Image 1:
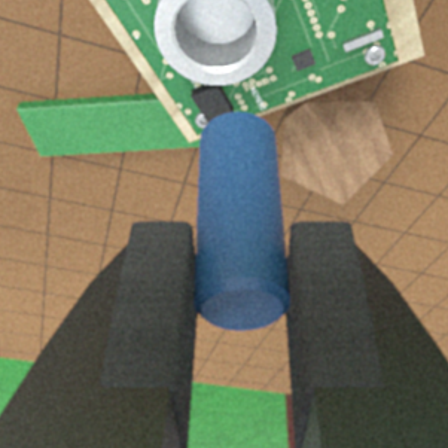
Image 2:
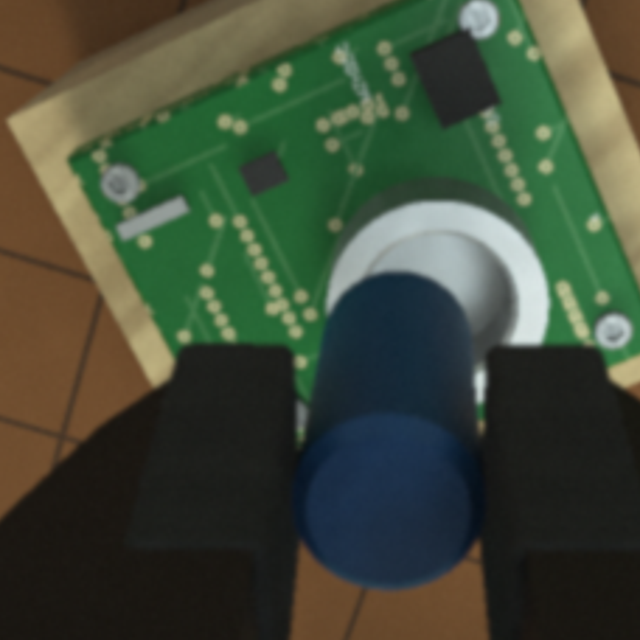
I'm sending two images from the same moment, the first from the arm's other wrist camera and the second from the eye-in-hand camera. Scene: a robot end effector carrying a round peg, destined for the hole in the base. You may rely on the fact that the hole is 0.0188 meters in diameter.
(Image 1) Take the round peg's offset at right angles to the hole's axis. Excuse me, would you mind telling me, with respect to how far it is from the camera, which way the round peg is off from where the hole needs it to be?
Too far from the camera
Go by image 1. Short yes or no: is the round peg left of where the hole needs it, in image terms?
No
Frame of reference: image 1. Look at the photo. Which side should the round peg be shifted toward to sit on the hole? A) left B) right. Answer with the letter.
A
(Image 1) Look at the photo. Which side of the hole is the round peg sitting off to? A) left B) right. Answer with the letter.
B
